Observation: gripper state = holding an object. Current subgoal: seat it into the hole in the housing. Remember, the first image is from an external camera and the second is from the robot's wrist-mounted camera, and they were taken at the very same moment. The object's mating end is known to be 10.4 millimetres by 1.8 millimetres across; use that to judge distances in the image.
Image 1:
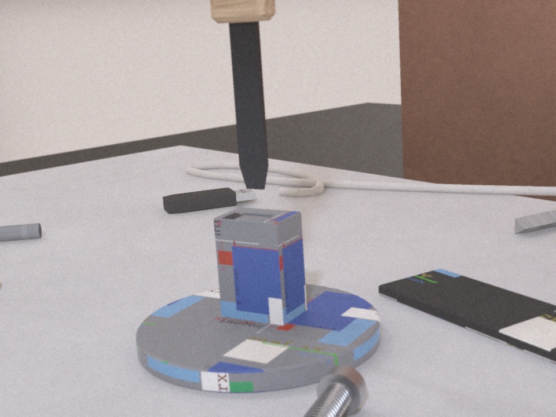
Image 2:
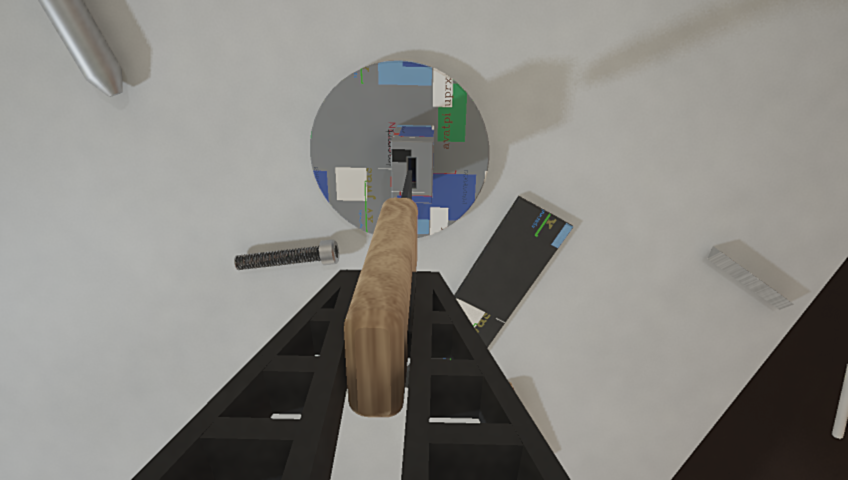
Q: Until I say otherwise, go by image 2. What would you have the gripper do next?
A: It's lined up and straight, so guide it straight in.
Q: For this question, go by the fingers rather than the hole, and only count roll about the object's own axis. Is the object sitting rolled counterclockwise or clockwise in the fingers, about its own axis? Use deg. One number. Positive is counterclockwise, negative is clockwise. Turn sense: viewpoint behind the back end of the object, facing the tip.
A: 0
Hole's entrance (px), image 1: (257, 214)
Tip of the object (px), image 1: (255, 189)
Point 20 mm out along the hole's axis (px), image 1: (253, 155)
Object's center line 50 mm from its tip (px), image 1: (244, 36)
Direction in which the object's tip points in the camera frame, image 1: [0.06, 0.97, 0.23]
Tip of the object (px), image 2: (410, 179)
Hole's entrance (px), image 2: (411, 173)
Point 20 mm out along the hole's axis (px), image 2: (409, 187)
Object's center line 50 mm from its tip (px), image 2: (401, 227)
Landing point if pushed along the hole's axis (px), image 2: (411, 173)
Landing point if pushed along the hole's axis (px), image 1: (257, 214)
